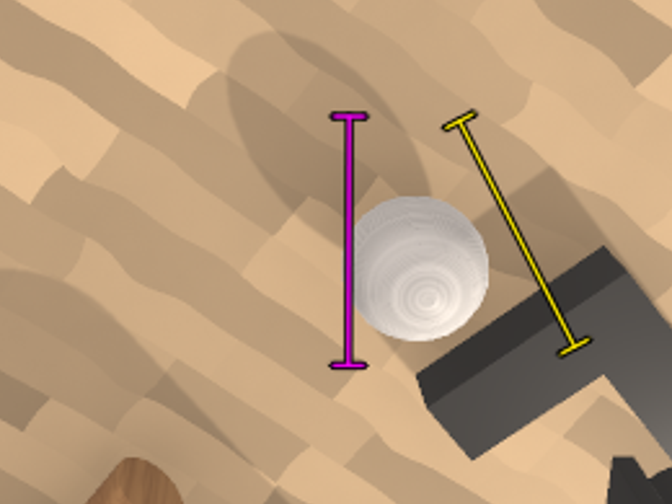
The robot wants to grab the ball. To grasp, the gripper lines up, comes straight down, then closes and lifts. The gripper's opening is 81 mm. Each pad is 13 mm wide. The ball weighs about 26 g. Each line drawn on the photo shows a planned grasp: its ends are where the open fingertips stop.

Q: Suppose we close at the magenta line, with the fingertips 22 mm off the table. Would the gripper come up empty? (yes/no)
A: yes
